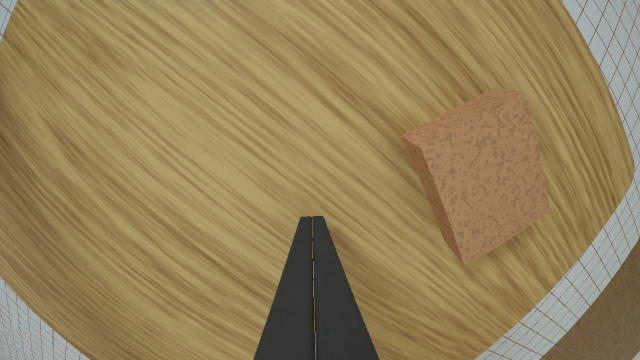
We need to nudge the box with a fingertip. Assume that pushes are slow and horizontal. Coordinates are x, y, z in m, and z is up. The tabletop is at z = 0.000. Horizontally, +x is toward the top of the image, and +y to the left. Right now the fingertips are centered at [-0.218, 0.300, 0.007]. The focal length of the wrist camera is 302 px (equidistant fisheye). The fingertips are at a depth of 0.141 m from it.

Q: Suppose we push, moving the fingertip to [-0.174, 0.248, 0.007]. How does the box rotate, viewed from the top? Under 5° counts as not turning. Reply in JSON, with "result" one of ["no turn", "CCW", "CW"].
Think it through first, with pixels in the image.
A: The push goes from [312, 227] to [426, 136].
In the image, it goes mostly right.
The center of mass is at [483, 175]. Projected to the push's height, it's at [476, 171].
The push's line passes above the center of mass.
Pushing right, above the center of mass, turns it clockwise.
Answer: {"result": "CW"}

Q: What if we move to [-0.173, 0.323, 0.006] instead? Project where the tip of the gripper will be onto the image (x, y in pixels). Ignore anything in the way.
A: [258, 133]

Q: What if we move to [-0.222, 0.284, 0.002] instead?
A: [345, 230]

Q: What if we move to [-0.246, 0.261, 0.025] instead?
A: [395, 294]

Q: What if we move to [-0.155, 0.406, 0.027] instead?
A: [70, 111]
